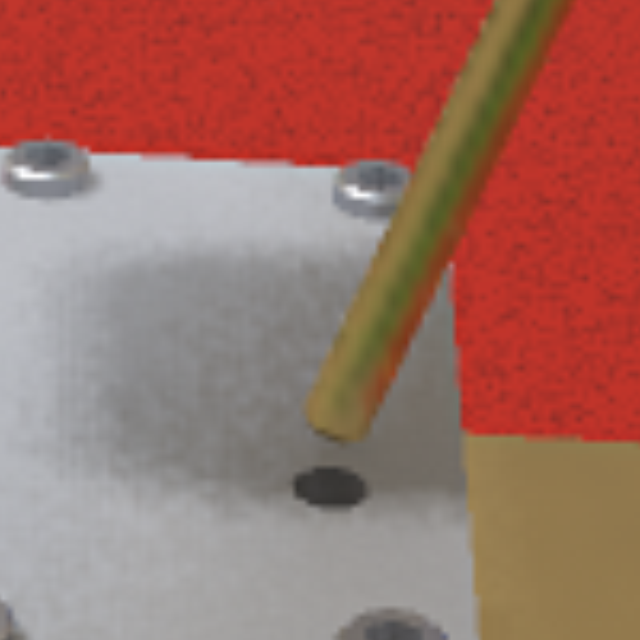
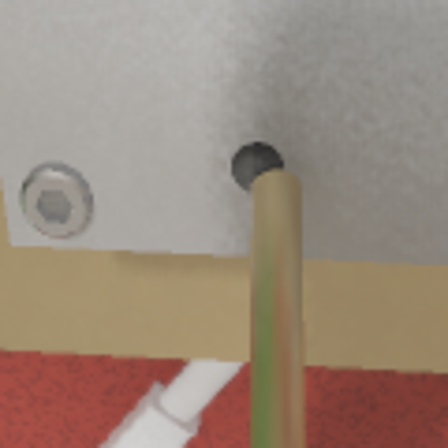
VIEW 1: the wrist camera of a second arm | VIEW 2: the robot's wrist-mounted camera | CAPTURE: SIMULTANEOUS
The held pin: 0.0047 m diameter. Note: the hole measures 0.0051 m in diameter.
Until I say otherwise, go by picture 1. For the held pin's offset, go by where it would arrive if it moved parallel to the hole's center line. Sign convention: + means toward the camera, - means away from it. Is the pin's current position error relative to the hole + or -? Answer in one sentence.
The error is -.
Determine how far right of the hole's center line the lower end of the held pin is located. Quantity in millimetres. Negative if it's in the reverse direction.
0
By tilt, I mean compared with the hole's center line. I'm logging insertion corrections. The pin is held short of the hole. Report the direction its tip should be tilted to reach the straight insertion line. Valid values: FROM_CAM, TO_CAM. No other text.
FROM_CAM
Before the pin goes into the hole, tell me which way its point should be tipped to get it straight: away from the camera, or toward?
Away
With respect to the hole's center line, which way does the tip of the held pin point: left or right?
Left
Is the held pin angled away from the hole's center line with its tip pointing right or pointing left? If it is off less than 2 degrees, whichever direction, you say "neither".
Left
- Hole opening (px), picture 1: (331, 488)
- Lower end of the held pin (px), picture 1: (330, 429)
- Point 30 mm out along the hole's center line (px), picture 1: (368, 76)
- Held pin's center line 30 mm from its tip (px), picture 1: (516, 37)
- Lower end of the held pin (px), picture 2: (276, 182)
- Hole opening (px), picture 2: (257, 168)
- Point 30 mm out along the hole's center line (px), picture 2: (225, 347)
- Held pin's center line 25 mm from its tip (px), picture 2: (276, 408)
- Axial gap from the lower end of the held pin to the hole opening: 3 mm
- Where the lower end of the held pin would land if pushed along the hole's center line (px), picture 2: (279, 166)
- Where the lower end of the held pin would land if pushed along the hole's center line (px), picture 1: (326, 471)
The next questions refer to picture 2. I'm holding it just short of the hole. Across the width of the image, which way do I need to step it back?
To the left.
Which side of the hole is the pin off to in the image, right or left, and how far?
Right, 2 mm
